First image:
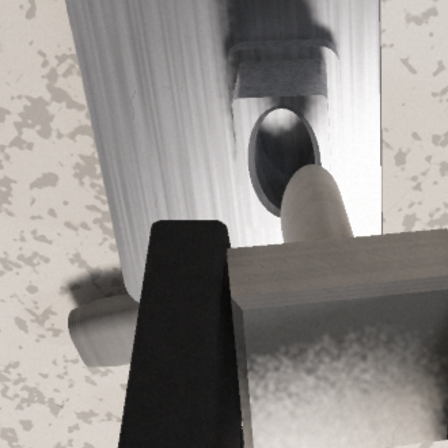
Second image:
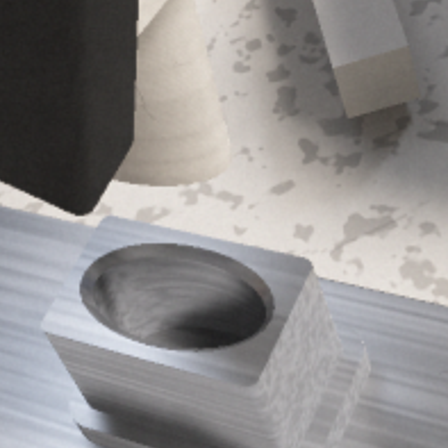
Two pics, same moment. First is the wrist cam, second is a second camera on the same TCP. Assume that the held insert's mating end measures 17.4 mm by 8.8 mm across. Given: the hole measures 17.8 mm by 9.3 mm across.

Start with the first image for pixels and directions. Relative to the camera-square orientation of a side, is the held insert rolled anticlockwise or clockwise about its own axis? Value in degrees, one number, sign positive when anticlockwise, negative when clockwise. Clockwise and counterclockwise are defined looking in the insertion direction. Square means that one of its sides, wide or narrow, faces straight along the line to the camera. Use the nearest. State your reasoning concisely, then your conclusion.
Across its tip, its midline runs from (283, 220) to (340, 215)
Square to the camera, that would run from (284, 224) to (339, 210)
So it's rolled about 11° clockwise
Final answer: -11
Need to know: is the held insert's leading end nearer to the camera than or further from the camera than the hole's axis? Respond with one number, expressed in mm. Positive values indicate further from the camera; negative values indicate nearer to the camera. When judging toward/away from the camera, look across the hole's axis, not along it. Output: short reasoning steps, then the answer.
The first image: tip at (312, 217), hole at (284, 164)
The second image: tip at (141, 149), hole at (174, 295)
Let g be the gap along the axis, d the offset away from the first image's camera, and s the offset to the right in the first image
s ≈ 4.1 mm
In the first image it looks 7.1 mm out along the axis: 0.48 g + 0.87 d - 0.03 s = 7.1
In the second image it looks 12.3 mm out along the axis: 0.63 g - 0.61 d + 0.48 s = 12.3
Solving: g = 15.9 mm, d = -0.5 mm
Final answer: -0.5
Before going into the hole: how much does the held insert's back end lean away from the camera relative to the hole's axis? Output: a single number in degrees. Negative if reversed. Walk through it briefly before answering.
If it were straight, the held insert would be seen about 32° from end-on
It's seen about 33° from end-on
Its back end leans 33 - 32 = 1° further from the camera, so its tip points nearer to the camera
Final answer: 1
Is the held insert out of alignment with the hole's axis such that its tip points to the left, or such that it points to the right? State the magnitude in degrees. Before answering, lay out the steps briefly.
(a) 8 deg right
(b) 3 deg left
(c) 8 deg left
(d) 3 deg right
Tip at (312, 217)
30 mm back along its center line: (348, 362)
If it were straight, that would be at (312, 363)
The difference has a component of 36.4 px to the right
At about 9.06 px/mm, that's 36.4 / 9.06 = 4.0 mm
Its back end leans asin(4.0 / 30) = 8° that way, so its tip points to the left
Final answer: c
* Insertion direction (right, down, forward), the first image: [-0.03, -0.56, 0.83]
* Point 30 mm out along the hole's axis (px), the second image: (66, 73)
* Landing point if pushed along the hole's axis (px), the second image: (191, 258)
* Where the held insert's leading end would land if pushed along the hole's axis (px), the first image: (312, 162)
